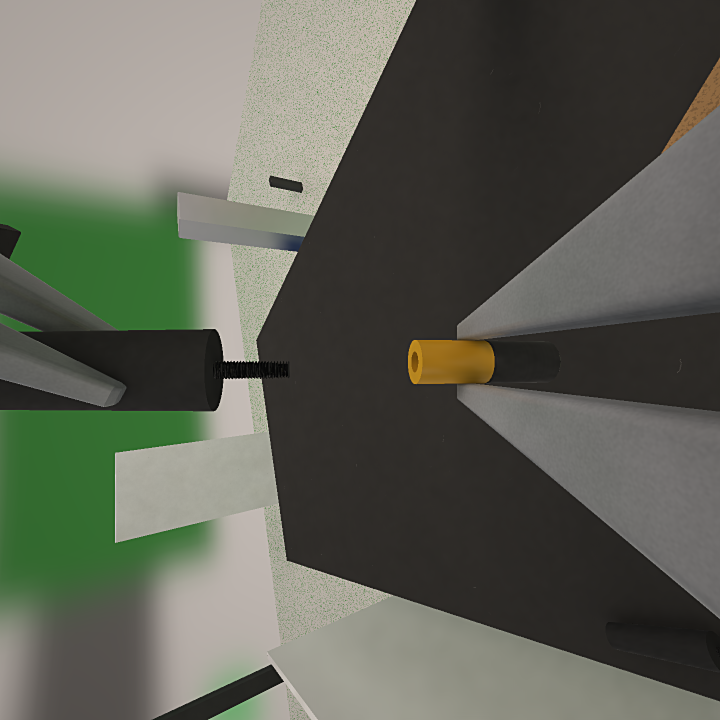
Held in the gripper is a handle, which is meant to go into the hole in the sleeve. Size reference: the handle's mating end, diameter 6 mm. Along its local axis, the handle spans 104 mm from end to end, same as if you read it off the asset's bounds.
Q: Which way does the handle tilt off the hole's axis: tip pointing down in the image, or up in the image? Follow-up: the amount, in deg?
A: 0°
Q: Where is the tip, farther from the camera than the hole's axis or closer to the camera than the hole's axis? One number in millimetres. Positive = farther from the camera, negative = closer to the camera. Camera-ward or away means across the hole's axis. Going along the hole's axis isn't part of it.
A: 6.7
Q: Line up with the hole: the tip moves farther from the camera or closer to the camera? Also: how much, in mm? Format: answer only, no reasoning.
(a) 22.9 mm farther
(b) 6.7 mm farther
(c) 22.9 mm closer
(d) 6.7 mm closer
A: d
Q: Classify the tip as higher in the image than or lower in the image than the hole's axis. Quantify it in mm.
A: lower, 2.5 mm
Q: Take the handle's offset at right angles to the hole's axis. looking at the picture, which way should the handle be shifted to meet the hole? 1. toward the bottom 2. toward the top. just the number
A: 2
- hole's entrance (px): (414, 361)
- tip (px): (289, 369)
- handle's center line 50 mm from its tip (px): (121, 370)
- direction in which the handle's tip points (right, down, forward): [0.99, 0.00, 0.16]
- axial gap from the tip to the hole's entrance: 40.5 mm
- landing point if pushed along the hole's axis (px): (408, 369)
